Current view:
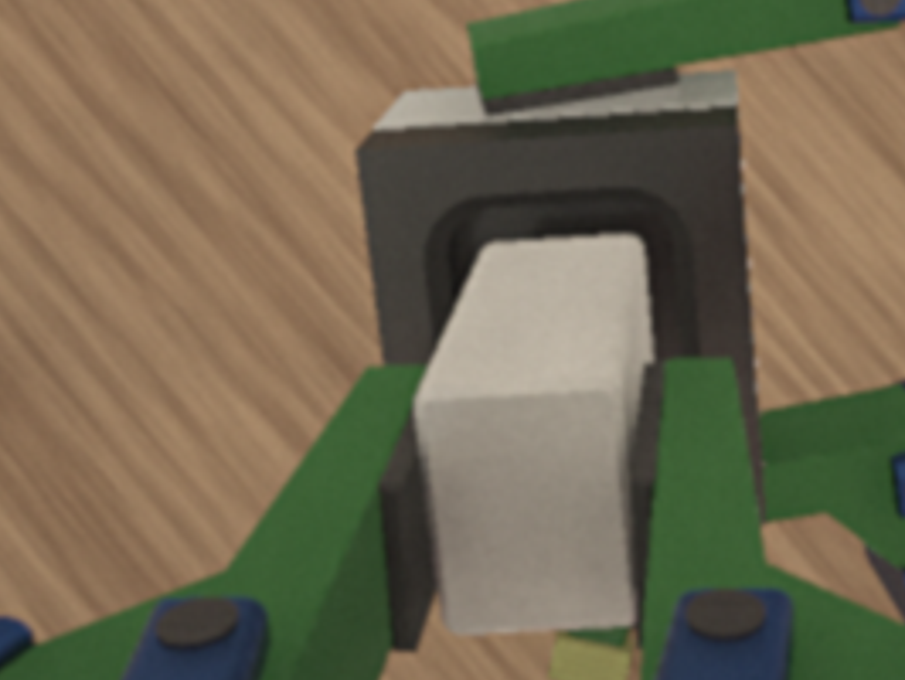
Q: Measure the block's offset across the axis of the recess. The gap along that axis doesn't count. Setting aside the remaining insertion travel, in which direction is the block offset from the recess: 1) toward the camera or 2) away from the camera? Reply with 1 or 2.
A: 1

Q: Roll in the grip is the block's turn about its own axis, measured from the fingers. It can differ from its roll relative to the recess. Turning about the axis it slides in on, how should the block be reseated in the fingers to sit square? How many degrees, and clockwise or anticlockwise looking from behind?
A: 2.4 degrees clockwise
